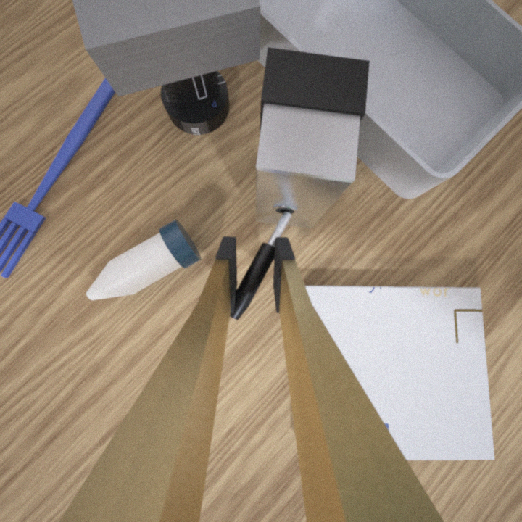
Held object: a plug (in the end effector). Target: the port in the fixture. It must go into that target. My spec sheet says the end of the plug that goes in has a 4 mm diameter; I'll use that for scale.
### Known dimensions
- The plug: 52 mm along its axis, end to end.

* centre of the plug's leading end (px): x=288, y=213
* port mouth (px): x=284, y=210
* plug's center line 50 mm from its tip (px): x=235, y=312
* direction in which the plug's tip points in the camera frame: [0.47, -0.87, 0.16]
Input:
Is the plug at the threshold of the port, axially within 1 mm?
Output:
yes
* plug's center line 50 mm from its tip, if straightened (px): x=275, y=324
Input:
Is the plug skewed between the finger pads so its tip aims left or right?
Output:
right
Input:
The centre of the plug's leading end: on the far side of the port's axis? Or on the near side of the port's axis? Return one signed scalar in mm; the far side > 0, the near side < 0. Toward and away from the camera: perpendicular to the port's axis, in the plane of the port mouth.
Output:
0.6
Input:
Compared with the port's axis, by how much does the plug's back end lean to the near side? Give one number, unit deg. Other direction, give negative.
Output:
5
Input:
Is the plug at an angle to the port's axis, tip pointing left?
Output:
no
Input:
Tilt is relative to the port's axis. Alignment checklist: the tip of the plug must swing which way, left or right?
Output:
left
